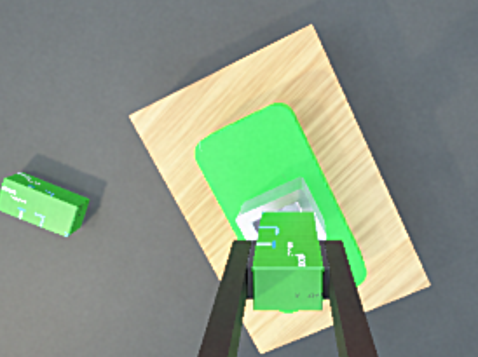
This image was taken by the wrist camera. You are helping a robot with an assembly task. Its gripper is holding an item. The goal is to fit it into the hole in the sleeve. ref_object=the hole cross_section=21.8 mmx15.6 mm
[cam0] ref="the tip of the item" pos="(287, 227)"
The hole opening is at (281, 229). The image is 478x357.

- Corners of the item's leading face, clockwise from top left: (263, 212), (312, 212), (311, 242), (264, 242)
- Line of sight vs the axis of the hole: 23 degrees
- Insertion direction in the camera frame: [0.04, -0.20, 0.98]
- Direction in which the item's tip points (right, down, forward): [0.00, -0.22, 0.98]
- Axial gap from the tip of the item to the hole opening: 11.9 mm
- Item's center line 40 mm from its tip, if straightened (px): (283, 277)
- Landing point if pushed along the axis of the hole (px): (288, 216)
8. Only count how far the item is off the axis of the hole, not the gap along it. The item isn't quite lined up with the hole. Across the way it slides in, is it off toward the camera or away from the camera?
toward
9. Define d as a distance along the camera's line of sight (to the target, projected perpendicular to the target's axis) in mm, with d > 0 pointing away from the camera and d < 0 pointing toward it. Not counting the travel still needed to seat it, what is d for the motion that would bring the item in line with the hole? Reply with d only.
6.0
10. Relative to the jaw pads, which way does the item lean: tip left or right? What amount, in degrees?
0 degrees
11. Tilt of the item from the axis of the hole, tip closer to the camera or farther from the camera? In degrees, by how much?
Closer, 1 degree
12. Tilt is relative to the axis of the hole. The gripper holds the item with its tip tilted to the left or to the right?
The tip is tilted to the left.
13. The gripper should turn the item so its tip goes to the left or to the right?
So the tip goes to the right.
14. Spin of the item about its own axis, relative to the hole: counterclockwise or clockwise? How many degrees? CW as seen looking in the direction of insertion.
Clockwise, 26 degrees
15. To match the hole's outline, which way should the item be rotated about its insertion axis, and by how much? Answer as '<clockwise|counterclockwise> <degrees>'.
counterclockwise 26
